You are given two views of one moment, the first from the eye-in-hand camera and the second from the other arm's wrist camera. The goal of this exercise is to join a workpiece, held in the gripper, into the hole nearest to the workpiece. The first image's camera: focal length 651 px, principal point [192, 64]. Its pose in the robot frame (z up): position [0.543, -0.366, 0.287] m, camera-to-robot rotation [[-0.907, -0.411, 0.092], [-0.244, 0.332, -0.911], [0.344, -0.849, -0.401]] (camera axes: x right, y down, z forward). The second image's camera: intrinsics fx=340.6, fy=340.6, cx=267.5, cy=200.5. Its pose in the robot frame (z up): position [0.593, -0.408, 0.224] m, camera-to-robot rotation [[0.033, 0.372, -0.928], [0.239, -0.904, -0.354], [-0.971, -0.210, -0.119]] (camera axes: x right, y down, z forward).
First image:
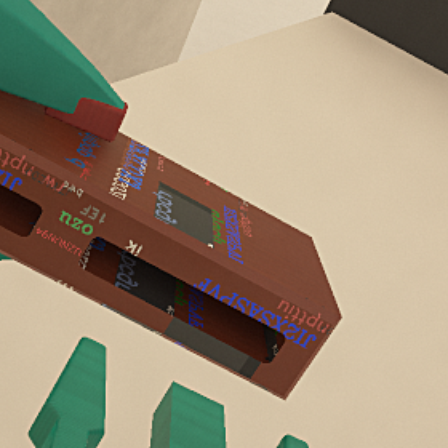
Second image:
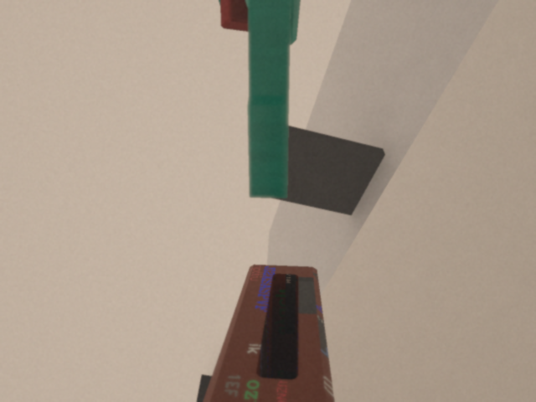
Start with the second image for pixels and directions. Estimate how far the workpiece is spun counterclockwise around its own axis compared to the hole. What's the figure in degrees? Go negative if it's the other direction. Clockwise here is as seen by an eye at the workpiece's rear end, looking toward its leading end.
2
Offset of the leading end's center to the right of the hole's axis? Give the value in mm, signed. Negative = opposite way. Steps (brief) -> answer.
Leading end at [273, 180], hole at [282, 312]
Gap along the axis ≈ 27.3 mm
Pushed straight in, it lands at [271, 311]
Its miss has a component of 10.4 px left
Scale that way ≈ 4.89 px/mm
Offset = 10.4 / 4.89 = 2.1 mm
=> -2.1
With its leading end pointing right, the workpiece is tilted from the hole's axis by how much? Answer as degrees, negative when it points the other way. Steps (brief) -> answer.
Leading end at [273, 180]
20 mm back along its center line: [274, 67]
If it were straight, that would be at [274, 67]
The difference has a component of 0.0 px right
At about 5.71 px/mm, that's 0.0 / 5.71 = 0.0 mm
Its rear end leans asin(0.0 / 20) = 0° that way
=> 0
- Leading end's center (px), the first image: [188, 407]
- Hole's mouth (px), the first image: [183, 301]
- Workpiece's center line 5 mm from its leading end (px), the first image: [187, 436]
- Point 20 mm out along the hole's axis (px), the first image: [180, 381]
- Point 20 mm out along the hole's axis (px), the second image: [283, 217]
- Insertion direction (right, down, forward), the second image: [-0.01, 0.98, 0.21]
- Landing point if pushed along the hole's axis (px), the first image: [190, 291]
